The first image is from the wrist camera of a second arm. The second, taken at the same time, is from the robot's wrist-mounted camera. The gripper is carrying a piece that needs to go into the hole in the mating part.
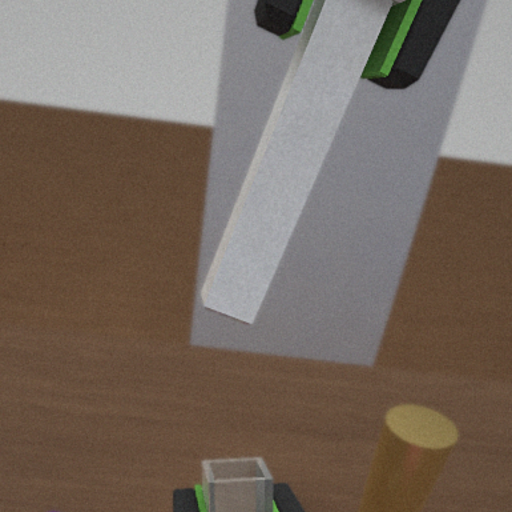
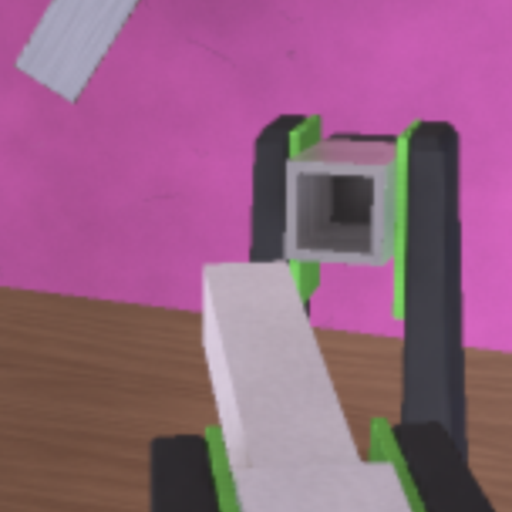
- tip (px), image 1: (224, 310)
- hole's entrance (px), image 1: (236, 469)
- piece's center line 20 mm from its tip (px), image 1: (272, 194)
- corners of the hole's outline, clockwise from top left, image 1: (209, 462), (256, 459), (264, 476), (214, 479)
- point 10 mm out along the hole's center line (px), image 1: (235, 419)
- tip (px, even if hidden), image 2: (244, 300)
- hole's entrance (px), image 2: (334, 213)
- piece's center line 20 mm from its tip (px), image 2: (267, 379)
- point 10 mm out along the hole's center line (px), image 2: (314, 228)
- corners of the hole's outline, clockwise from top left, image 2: (297, 172), (373, 176), (371, 254), (296, 249)
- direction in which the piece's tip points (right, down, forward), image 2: [-0.12, -0.43, 0.90]
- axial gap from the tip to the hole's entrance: 30.6 mm
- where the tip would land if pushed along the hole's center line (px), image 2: (314, 245)
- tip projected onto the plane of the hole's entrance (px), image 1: (226, 477)
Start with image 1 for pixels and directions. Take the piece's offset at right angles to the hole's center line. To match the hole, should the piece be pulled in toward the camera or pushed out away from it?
Pushed out
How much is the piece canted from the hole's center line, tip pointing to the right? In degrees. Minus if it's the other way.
-23
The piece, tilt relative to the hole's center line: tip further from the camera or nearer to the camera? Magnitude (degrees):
6° further
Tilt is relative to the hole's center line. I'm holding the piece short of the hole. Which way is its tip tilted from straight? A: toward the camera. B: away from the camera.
B
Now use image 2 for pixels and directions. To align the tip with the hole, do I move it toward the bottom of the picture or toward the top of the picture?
up
